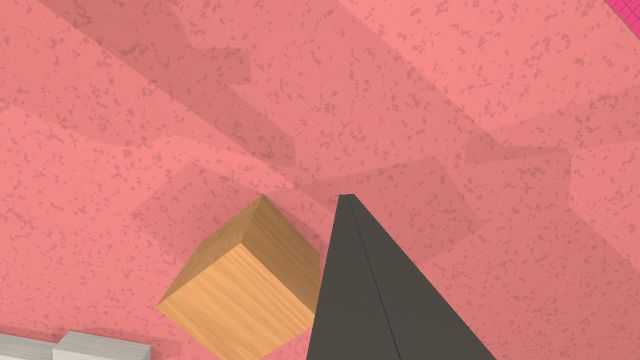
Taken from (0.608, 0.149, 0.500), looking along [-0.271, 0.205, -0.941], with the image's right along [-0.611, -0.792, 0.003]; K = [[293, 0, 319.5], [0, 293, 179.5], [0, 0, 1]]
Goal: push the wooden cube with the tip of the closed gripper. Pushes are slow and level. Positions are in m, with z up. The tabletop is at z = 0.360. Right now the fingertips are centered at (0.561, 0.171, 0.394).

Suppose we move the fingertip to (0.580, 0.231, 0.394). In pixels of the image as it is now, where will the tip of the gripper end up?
(206, 256)

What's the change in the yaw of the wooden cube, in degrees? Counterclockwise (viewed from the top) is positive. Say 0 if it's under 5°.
44

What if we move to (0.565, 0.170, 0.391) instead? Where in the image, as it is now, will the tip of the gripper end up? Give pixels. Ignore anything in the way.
(343, 196)

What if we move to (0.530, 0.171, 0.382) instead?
(383, 245)

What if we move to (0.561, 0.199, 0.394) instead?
(293, 246)

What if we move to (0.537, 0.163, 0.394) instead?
(396, 240)
